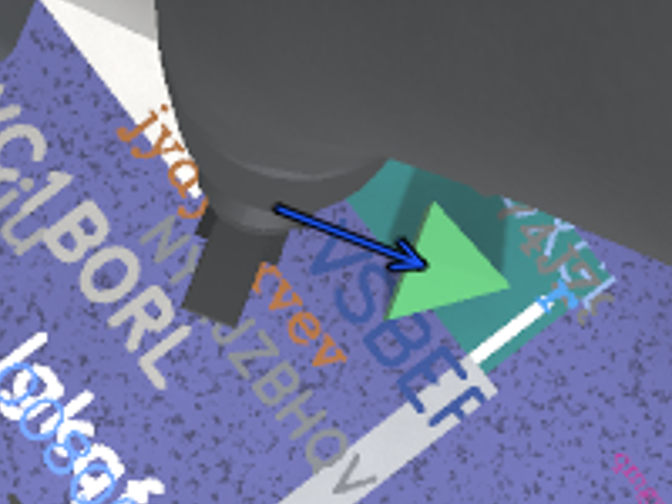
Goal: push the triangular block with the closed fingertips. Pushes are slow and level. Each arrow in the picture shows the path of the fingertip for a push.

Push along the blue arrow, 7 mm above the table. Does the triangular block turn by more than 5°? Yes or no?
No
